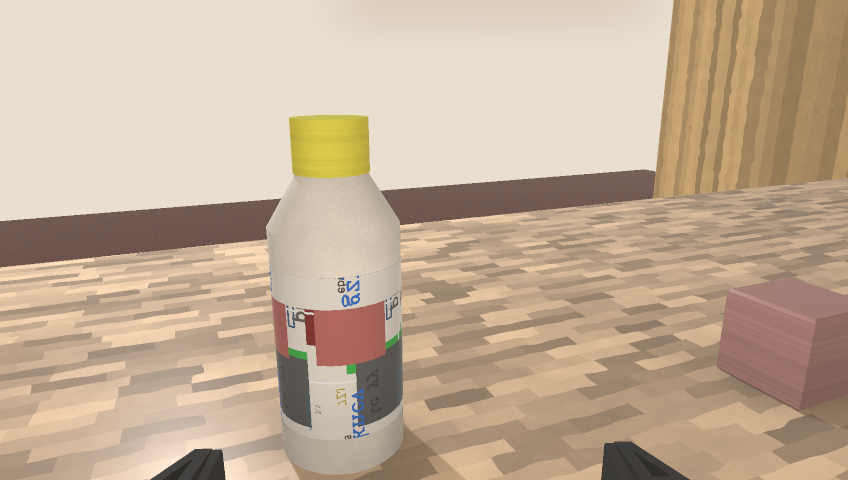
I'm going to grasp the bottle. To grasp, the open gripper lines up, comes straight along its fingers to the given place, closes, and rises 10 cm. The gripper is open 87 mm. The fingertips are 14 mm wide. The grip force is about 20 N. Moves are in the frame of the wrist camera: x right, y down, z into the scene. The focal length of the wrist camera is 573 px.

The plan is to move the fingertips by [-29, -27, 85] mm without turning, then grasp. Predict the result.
It's held firmly, and lifts cleanly.

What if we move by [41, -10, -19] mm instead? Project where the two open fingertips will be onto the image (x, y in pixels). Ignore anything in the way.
[402, 463] and [838, 455]

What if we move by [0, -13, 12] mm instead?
[241, 401] and [587, 395]

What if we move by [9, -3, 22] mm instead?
[288, 428] and [609, 423]

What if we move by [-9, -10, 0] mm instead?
[187, 428] and [563, 422]

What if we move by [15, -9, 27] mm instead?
[311, 400] and [623, 395]

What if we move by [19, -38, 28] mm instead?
[330, 298] and [638, 294]
